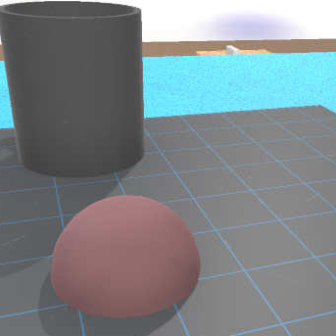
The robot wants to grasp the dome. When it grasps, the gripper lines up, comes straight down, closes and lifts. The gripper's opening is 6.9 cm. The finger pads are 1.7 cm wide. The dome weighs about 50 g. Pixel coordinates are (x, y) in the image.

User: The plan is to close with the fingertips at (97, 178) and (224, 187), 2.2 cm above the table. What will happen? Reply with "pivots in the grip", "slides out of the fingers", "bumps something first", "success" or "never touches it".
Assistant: never touches it
